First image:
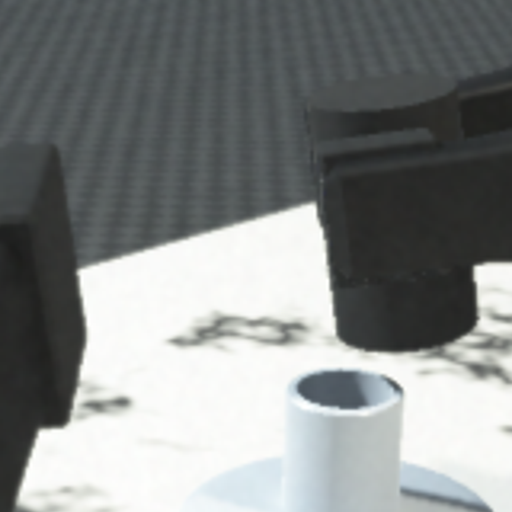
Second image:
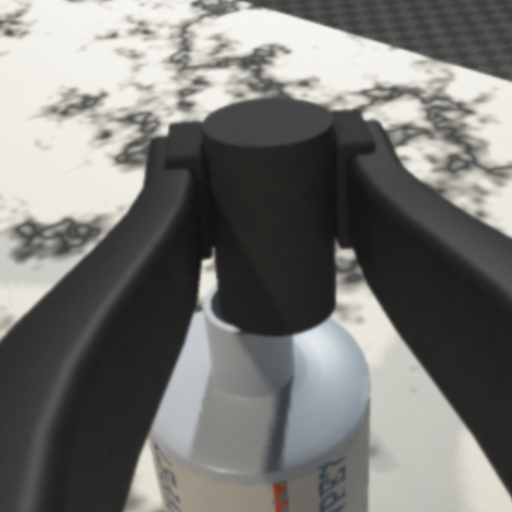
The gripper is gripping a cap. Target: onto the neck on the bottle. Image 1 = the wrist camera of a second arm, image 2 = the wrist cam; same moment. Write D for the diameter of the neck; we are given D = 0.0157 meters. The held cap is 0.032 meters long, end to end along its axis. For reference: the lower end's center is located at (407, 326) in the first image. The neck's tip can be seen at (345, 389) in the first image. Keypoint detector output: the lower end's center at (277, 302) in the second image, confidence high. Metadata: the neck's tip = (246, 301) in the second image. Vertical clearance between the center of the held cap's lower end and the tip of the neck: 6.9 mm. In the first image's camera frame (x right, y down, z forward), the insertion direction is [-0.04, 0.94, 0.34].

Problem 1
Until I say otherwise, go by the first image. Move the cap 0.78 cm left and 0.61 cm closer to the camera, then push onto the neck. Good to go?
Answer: No. Tilt the cap's upper end 8.9° right, pivoting on its lower end. Then make that move, and push it straight on.

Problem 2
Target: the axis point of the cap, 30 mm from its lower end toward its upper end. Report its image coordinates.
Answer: (383, 106)

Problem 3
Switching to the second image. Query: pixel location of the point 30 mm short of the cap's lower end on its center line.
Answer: (267, 132)

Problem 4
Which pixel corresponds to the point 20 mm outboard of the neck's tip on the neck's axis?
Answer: (237, 210)

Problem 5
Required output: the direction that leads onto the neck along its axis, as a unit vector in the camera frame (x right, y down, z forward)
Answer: [0.08, 0.81, 0.59]

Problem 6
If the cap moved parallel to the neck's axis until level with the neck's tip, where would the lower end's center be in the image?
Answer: (279, 333)

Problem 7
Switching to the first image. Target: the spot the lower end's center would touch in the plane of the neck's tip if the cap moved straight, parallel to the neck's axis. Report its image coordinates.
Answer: (404, 374)

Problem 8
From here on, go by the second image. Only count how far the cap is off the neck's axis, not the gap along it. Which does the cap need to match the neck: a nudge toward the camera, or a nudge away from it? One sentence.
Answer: It needs a nudge away from the camera.

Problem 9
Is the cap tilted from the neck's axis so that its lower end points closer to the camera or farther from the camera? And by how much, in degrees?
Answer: Closer, 8.9°

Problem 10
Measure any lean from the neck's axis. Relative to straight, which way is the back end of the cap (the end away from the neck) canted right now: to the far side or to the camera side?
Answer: Far side
